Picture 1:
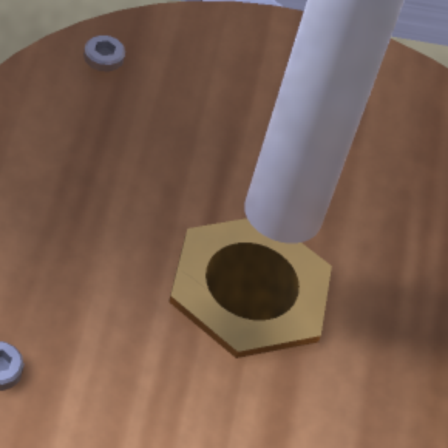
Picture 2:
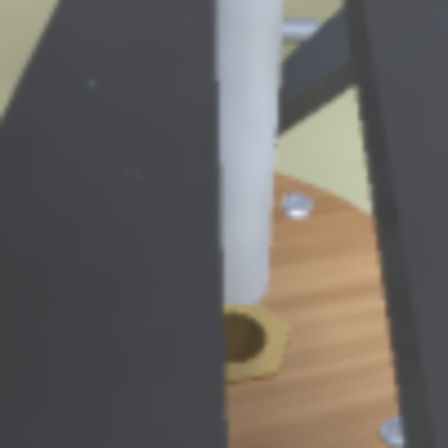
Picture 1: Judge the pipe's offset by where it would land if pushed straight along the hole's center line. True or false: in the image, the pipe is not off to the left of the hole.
True
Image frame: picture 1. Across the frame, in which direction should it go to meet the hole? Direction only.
left
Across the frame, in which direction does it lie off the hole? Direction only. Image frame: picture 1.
right
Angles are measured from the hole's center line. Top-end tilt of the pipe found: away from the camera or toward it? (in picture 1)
The top end is tilted 3° away from the camera.
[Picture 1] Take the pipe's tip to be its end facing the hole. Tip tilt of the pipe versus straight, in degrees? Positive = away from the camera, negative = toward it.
-3°
